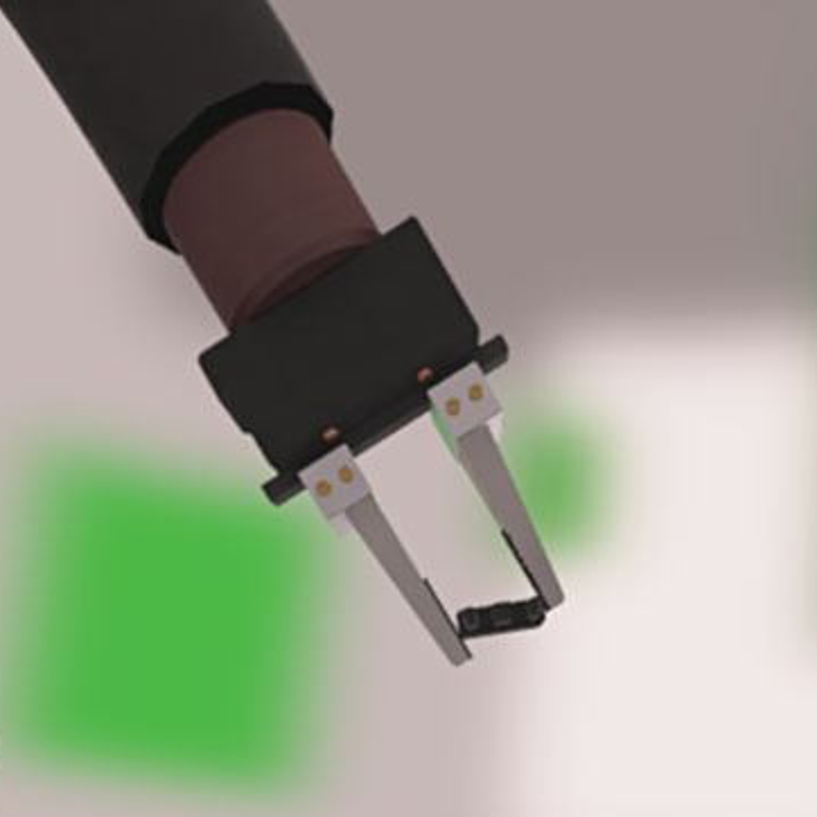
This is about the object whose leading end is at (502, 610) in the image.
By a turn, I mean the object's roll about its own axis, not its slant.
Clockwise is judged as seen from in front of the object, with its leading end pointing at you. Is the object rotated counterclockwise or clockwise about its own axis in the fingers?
clockwise
